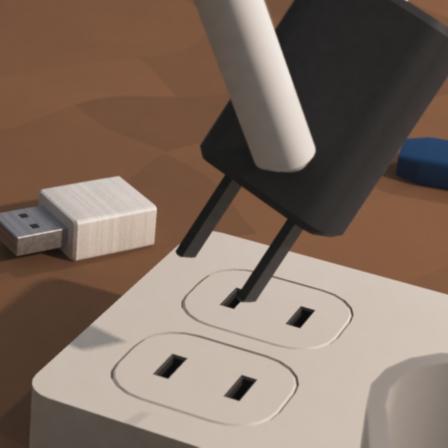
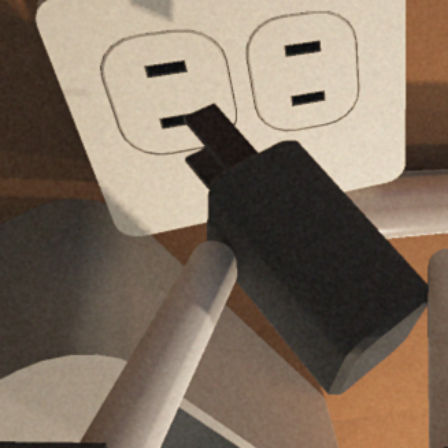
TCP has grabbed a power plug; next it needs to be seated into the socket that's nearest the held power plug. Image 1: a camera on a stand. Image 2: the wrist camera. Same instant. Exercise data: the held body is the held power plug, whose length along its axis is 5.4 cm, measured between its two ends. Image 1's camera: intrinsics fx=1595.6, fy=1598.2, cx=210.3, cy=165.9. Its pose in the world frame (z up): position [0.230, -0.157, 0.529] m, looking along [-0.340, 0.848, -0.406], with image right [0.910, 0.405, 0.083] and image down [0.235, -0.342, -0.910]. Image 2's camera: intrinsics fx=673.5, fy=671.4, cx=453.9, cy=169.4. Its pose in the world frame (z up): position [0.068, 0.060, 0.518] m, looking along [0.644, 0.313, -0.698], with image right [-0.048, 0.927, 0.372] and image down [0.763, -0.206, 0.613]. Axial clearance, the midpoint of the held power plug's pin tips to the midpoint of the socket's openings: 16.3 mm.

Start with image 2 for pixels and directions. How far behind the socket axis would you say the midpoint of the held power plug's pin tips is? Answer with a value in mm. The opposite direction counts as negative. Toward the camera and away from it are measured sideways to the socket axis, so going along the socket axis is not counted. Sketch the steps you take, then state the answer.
Image 2: tip at (198, 132), socket at (173, 95)
Image 1: tip at (214, 278), socket at (205, 376)
Let g be the gap along the axis, d the offset away from image 2's camera, and s the offset to the right in image 2
s ≈ 3.5 mm
In image 2 it looks 7.2 mm out along the axis: 0.53 g + 0.84 d - 0.02 s = 7.2
In image 1 it looks 15.9 mm out along the axis: 0.85 g - 0.22 d + 0.47 s = 15.9
Solving: g = 16.3 mm, d = -1.7 mm
Answer: -1.7
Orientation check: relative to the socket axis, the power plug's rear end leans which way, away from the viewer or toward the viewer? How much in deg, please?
away, 20°
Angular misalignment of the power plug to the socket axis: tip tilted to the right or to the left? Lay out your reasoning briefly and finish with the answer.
Tip at (198, 132)
50 mm back along its center line: (369, 331)
If it were straight, that would be at (237, 340)
The difference has a component of 142.6 px to the right
At about 6.69 px/mm, that's 142.6 / 6.69 = 21.3 mm
Its rear end leans asin(21.3 / 50) = 25° that way, so its tip points to the left
Answer: left
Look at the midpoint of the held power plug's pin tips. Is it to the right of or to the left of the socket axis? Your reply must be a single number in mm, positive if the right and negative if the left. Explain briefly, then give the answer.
Tip at (198, 132), socket at (173, 95)
Gap along the axis ≈ 16.3 mm
Pushed straight in, it lands at (190, 86)
Its miss has a component of 18.3 px to the right
Scale that way ≈ 5.22 px/mm
Offset = 18.3 / 5.22 = 3.5 mm
Answer: 3.5
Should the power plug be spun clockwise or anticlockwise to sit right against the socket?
anticlockwise
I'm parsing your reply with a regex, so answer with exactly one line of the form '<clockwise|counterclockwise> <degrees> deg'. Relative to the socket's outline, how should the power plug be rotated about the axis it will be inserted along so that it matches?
counterclockwise 4 deg
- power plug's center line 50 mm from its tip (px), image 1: (385, 18)
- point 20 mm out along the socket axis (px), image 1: (215, 269)
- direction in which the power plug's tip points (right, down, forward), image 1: [-0.54, 0.83, 0.12]
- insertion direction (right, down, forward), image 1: [-0.08, 0.91, 0.41]
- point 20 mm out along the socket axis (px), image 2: (181, 153)
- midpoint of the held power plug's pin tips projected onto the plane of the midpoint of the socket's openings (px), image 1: (206, 364)
